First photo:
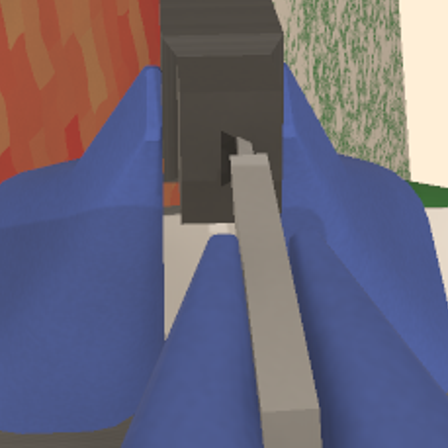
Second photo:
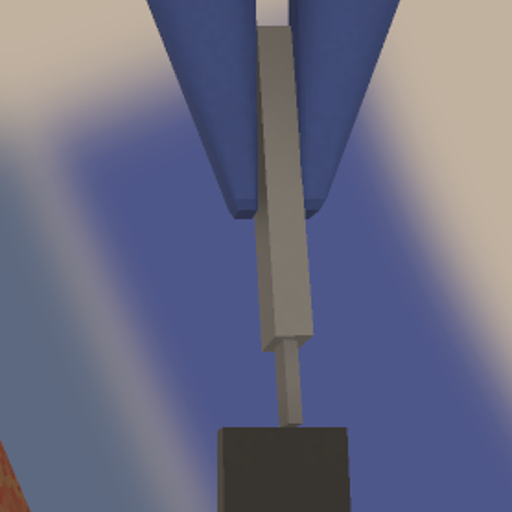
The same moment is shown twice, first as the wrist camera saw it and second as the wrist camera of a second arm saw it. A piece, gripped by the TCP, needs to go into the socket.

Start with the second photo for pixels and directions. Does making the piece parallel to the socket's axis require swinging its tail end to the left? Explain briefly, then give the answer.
Tip at (291, 425)
30 mm back along its center line: (270, 91)
If it were straight, that would be at (281, 84)
The difference has a component of 11.2 px to the left
At about 11.06 px/mm, that's 11.2 / 11.06 = 1.0 mm
Its tail end leans asin(1.0 / 30) = 2° that way, so its tip points to the right
Final answer: No
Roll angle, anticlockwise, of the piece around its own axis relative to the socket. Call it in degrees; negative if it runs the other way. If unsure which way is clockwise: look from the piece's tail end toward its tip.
3
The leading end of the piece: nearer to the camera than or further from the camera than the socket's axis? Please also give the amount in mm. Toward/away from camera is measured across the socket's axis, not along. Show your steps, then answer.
The second photo: tip at (291, 425), socket at (276, 429)
The first photo: tip at (245, 159), socket at (231, 158)
Let g be the gap along the axis, d the offset away from the second photo's camera, and s the offset to the right in the second photo
s ≈ 1.2 mm
In the second photo it looks 0.3 mm out along the axis: 1.0 g - 0.02 d = 0.3
In the first photo it looks 0.2 mm out along the axis: 0.51 g - 0.83 d + 0.22 s = 0.2
Solving: g = 0.3 mm, d = 0.3 mm
Final answer: 0.3 mm further
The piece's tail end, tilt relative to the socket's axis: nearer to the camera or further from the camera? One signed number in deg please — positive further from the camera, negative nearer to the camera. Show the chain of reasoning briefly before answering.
Tip at (291, 425)
30 mm back along its center line: (270, 91)
If it were straight, that would be at (281, 84)
The difference has a component of 6.1 px further from the camera
At about 4.45 px/mm, that's 6.1 / 4.45 = 1.4 mm
Its tail end leans asin(1.4 / 30) = 3° that way, so its tip points nearer to the camera
Final answer: 3
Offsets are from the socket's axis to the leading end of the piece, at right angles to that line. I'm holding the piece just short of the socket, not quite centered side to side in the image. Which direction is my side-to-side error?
Rightward.
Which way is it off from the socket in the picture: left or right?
Right
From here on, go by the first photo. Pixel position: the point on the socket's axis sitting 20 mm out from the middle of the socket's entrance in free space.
(256, 311)
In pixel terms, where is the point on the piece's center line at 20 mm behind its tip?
(267, 300)
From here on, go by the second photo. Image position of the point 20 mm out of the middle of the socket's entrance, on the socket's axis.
(270, 193)
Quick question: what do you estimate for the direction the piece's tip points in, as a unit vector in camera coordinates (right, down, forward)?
[0.03, 0.95, -0.30]
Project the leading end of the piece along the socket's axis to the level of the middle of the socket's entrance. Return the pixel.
(291, 429)
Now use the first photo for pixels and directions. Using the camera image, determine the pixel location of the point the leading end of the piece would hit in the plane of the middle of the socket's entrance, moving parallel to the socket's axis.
(245, 157)
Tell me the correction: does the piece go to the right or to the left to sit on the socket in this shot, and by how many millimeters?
To the left, 1.3 millimeters
